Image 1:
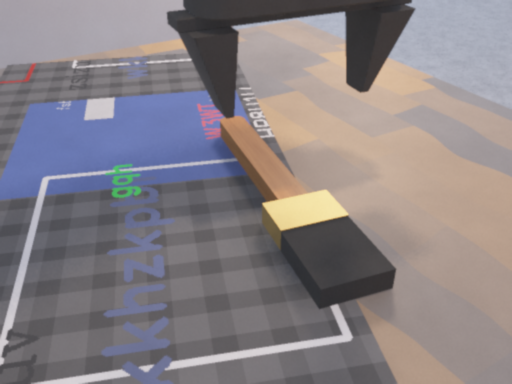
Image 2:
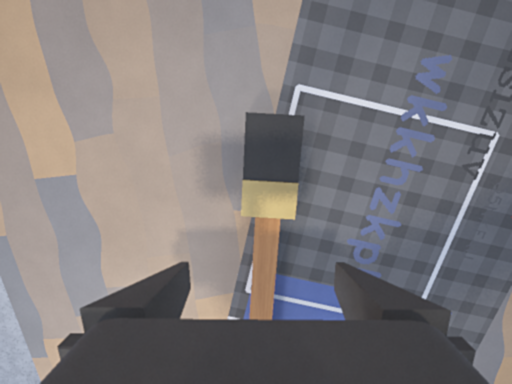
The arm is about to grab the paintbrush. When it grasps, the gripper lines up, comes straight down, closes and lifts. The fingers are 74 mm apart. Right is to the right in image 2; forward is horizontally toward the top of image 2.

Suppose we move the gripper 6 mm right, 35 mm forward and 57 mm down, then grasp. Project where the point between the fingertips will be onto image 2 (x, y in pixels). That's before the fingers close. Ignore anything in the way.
(269, 187)

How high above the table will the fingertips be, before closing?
7 mm

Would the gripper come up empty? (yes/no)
no

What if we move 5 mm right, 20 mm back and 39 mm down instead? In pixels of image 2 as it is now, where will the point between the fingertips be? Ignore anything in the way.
(268, 268)
